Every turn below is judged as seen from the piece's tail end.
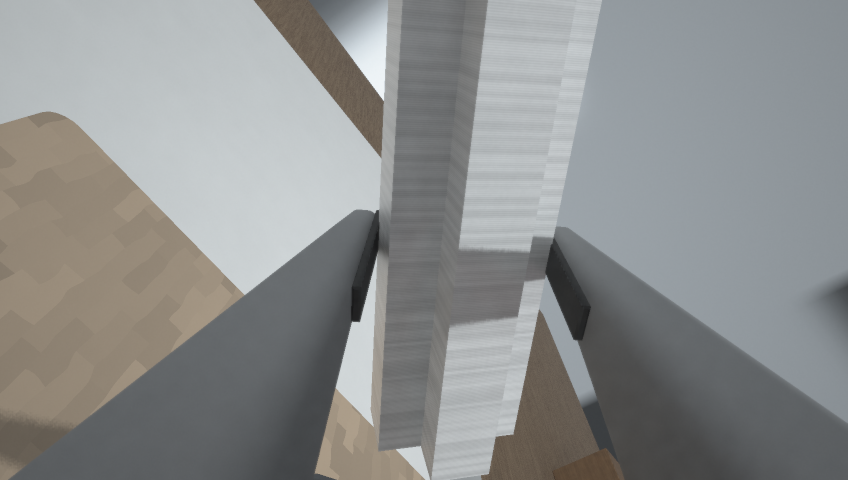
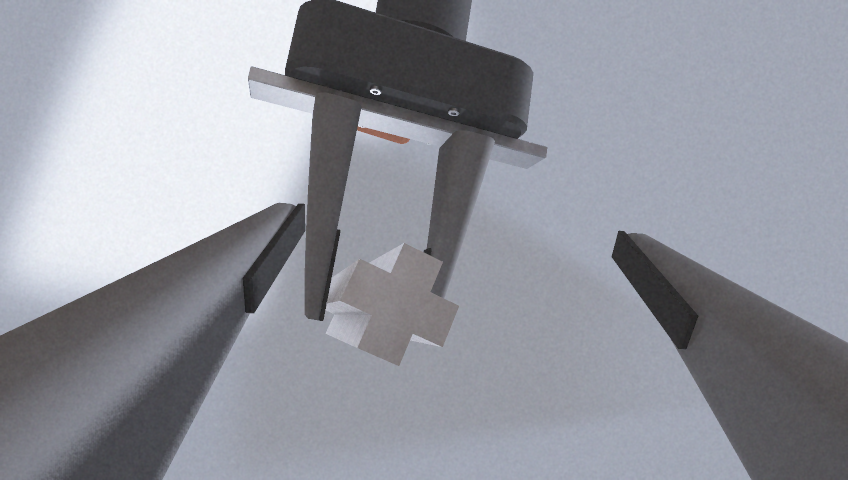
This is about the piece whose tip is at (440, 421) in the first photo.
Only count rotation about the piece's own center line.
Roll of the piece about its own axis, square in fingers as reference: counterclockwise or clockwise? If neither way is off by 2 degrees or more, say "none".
Counterclockwise

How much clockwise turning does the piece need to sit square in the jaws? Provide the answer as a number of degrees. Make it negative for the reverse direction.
15
